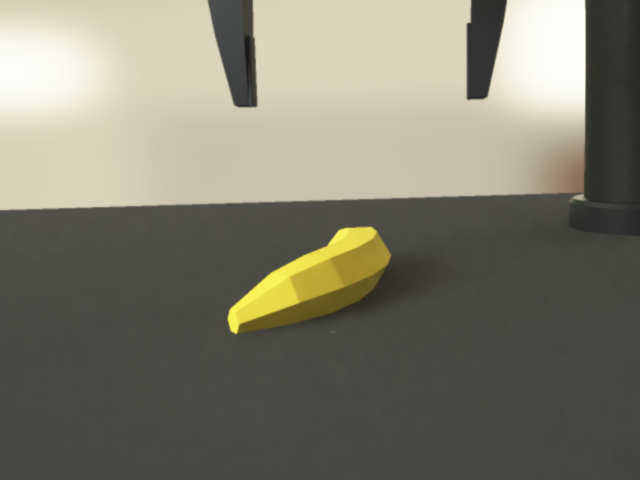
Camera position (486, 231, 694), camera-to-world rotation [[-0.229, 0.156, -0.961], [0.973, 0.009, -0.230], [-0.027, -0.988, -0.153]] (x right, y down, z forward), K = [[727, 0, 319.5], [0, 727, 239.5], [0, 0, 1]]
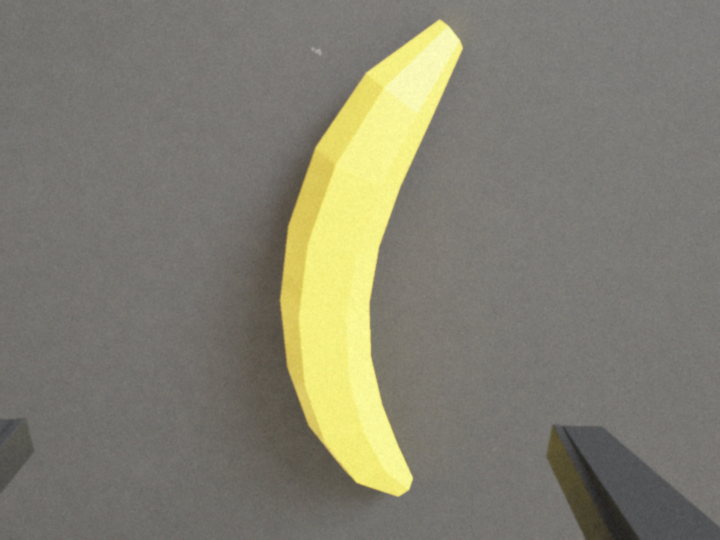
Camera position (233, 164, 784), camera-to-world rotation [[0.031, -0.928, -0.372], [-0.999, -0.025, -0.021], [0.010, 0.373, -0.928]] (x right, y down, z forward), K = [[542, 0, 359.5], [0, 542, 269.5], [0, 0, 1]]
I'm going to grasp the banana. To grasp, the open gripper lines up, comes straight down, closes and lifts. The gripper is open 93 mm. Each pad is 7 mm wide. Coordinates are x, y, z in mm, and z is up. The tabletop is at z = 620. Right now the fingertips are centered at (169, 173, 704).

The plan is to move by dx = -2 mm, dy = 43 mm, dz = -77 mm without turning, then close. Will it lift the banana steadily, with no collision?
No
